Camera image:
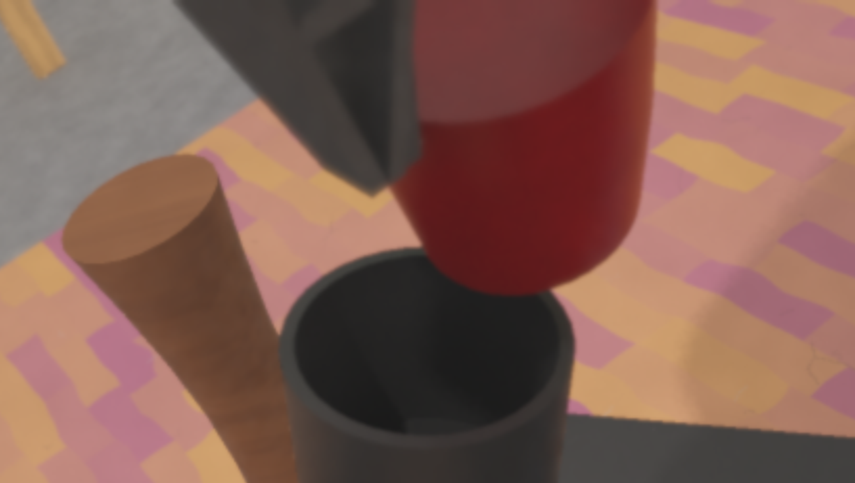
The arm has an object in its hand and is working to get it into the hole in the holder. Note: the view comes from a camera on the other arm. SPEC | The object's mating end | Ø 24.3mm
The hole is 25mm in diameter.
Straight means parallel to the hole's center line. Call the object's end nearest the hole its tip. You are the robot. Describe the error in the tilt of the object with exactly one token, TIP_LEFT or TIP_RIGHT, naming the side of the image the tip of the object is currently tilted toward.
TIP_RIGHT

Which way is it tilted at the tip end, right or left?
right

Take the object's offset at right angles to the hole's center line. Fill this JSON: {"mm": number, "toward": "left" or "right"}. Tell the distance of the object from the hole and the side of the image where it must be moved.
{"mm": 9, "toward": "left"}

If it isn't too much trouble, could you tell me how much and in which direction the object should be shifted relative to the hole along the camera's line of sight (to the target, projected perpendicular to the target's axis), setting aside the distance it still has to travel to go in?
11 mm toward the camera

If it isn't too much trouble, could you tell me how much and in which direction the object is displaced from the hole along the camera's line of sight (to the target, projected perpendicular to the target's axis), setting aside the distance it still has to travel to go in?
11 mm away from the camera

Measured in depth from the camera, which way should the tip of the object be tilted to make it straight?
Toward the camera
